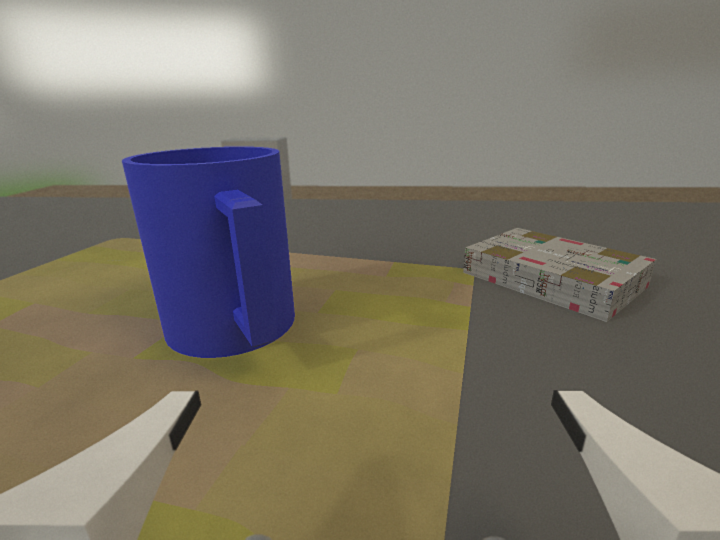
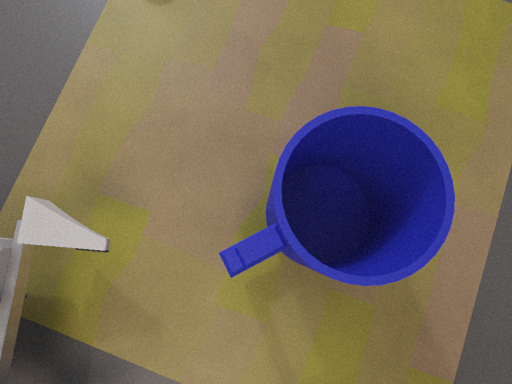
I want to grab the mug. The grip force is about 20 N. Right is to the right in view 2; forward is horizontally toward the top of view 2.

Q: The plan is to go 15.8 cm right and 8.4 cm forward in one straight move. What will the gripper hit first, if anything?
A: The mug
